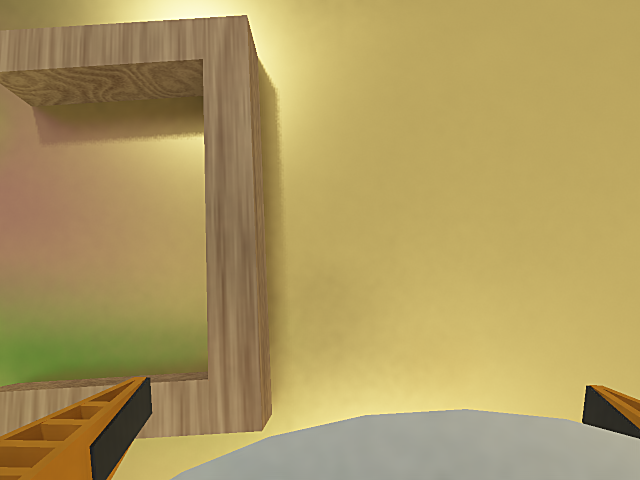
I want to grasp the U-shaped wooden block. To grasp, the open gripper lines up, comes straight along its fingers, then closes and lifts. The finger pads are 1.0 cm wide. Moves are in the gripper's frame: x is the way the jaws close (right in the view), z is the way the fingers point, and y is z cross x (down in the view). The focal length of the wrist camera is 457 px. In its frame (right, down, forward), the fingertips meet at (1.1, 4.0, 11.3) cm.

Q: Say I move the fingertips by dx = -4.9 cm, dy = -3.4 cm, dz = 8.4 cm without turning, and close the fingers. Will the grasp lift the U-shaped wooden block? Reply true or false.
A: true
